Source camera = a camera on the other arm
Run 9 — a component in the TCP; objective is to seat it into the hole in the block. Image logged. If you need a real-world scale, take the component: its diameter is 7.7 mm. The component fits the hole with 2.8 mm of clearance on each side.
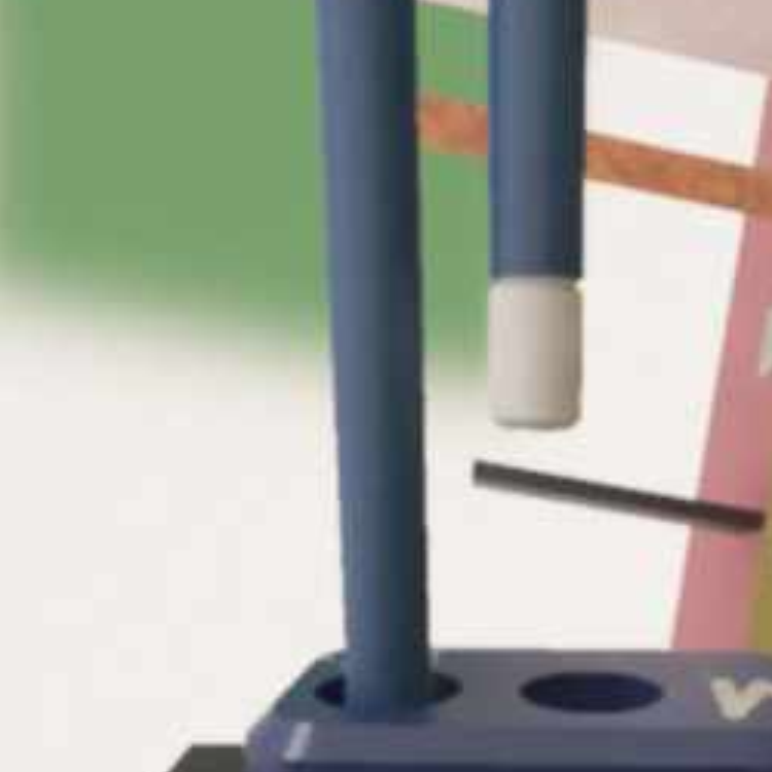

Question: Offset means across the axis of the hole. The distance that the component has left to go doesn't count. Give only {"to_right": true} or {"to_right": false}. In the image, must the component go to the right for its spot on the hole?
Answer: {"to_right": true}
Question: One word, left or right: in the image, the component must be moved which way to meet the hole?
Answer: right
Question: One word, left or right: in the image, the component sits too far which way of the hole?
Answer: left
